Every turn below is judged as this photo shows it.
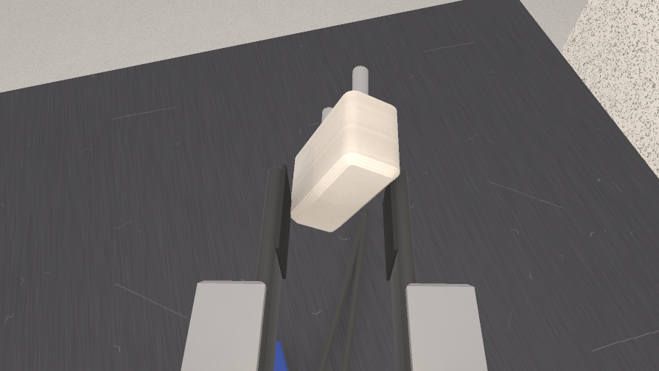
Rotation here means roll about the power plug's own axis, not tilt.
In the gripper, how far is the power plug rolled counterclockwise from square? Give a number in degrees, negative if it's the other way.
-28

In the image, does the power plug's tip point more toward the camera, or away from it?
away

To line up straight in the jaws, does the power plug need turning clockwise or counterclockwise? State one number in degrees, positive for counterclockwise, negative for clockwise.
28
